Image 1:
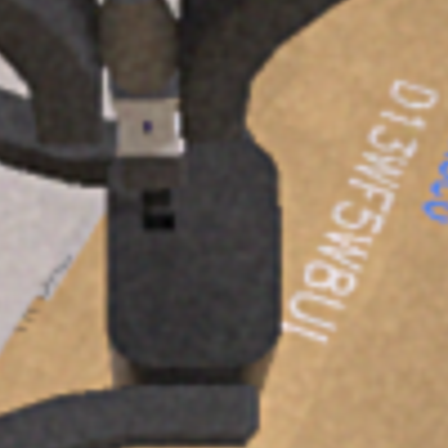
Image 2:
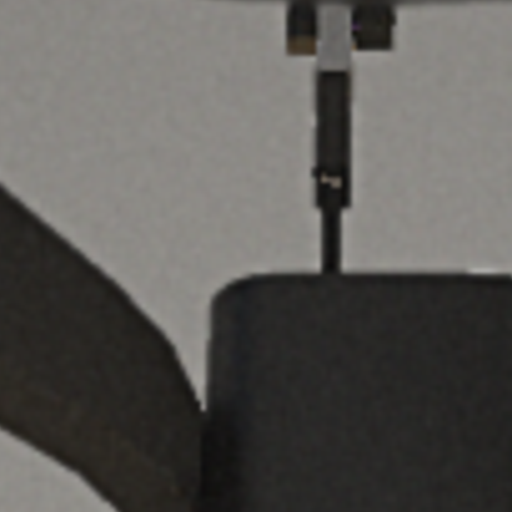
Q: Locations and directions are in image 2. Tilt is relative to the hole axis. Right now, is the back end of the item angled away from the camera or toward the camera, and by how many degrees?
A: Toward the camera, 2 degrees
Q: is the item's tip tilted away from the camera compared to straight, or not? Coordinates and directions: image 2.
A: yes
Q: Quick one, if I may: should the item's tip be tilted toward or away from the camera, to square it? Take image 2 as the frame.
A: Toward
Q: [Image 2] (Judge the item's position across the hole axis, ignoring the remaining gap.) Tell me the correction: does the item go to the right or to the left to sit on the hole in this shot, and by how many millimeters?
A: To the right, 1.1 millimeters
